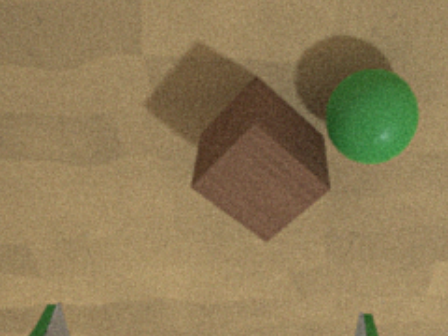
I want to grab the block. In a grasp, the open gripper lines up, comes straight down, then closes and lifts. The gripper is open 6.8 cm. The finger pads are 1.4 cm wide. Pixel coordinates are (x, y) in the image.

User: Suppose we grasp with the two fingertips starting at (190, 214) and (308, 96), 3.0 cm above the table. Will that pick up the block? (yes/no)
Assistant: yes
